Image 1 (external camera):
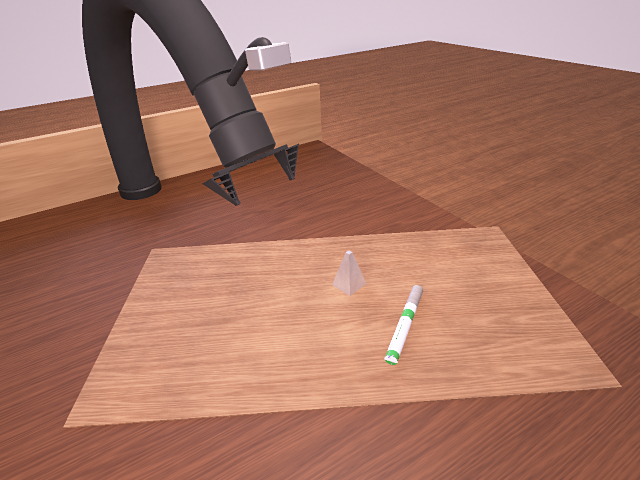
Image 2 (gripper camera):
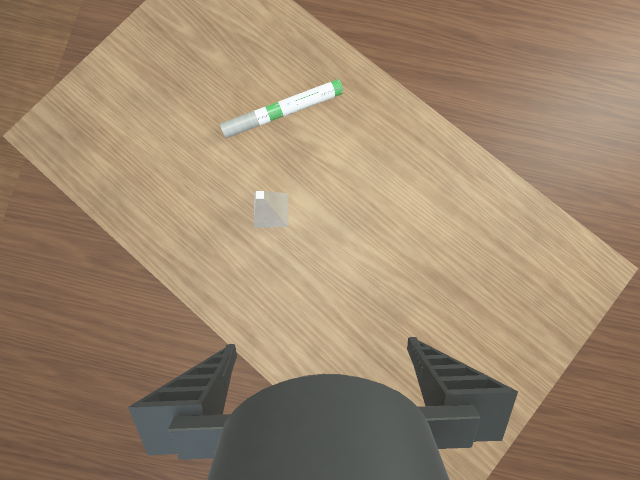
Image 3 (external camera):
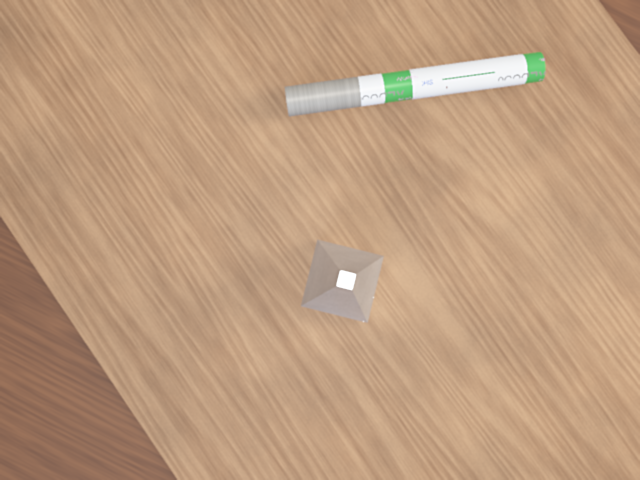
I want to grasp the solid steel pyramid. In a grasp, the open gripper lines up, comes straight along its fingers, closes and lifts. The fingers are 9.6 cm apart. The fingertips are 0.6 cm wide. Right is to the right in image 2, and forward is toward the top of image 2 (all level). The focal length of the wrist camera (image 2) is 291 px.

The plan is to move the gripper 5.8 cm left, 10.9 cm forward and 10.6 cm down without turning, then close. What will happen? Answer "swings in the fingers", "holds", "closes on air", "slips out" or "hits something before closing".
holds
